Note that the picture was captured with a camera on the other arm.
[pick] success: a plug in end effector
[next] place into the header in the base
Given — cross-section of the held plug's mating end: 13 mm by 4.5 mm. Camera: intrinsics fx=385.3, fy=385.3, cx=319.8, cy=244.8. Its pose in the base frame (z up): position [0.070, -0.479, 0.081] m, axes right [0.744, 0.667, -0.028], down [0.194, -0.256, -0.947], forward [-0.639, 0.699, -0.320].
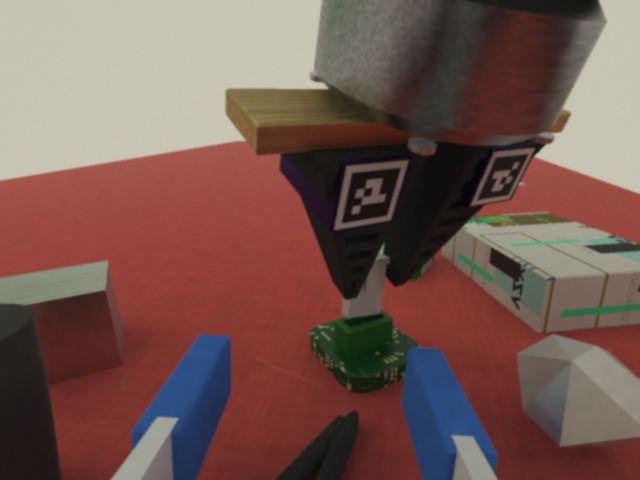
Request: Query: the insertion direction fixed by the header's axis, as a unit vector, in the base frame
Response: [0.00, 0.00, -1.00]

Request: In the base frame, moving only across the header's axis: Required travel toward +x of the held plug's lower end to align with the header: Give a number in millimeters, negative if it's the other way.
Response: 1.6

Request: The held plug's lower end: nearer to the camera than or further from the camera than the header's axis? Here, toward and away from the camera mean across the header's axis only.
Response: further

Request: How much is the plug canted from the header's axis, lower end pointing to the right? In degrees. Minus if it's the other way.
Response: -6

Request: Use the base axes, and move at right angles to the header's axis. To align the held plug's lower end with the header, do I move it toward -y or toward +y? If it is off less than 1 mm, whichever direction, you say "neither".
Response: neither

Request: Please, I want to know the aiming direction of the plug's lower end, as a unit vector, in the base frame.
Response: [-0.04, -0.13, -0.99]

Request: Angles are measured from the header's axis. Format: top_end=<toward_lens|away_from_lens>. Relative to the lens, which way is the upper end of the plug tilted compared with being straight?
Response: top_end=away_from_lens

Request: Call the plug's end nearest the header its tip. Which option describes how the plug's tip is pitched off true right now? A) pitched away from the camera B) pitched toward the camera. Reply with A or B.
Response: B

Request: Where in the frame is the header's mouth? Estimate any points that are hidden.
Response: (364, 318)

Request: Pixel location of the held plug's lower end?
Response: (360, 313)

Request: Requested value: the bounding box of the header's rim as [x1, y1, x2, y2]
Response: [342, 310, 385, 327]

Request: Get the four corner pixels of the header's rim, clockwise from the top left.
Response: (342, 320), (376, 310), (385, 317), (350, 327)

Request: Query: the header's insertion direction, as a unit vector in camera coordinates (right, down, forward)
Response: [0.03, 0.95, 0.32]

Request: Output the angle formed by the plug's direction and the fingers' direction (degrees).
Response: 23°

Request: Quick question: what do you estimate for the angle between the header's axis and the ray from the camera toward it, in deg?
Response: 61°

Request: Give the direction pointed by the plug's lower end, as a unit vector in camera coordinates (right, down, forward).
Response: [-0.09, 0.96, 0.25]

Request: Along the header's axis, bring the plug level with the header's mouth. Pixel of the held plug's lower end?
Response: (360, 316)
